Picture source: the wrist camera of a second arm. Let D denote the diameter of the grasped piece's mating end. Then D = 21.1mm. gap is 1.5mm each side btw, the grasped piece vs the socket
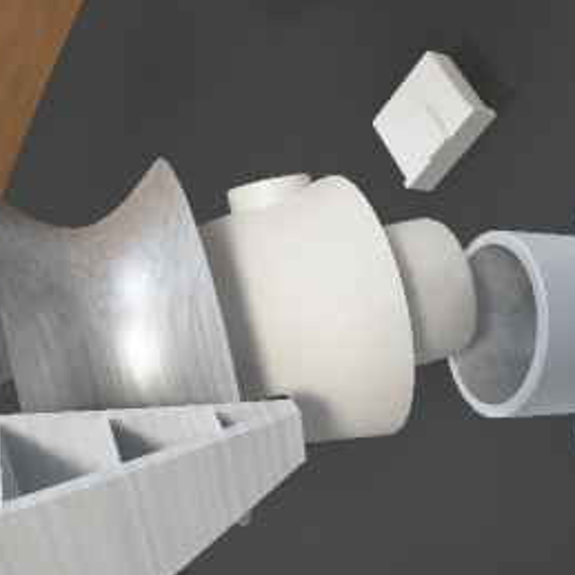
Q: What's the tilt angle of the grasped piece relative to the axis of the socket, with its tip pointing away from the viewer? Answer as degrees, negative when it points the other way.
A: -4
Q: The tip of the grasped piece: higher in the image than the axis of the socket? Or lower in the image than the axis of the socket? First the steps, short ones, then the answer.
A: Tip at (443, 285), socket at (490, 324)
Gap along the axis ≈ 5.3 mm
Pushed straight in, it lands at (472, 286)
Its miss has a component of 37.5 px toward the top of the picture
Scale that way ≈ 6.61 px/mm
Offset = 37.5 / 6.61 = 5.7 mm
Answer: Higher
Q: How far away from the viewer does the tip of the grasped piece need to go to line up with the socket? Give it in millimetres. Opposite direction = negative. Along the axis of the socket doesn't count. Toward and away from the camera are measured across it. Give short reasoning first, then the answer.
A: Tip at (443, 285), socket at (490, 324)
Gap along the axis ≈ 5.3 mm
Pushed straight in, it lands at (472, 286)
Its miss has a component of 18.0 px away from the viewer
Scale that way ≈ 3.52 px/mm
Offset = 18.0 / 3.52 = 5.1 mm
Answer: -5.1
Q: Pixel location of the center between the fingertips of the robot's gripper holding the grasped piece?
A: (235, 337)
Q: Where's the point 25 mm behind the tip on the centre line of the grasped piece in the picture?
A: (286, 322)
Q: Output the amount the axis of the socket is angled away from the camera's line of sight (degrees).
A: 57°
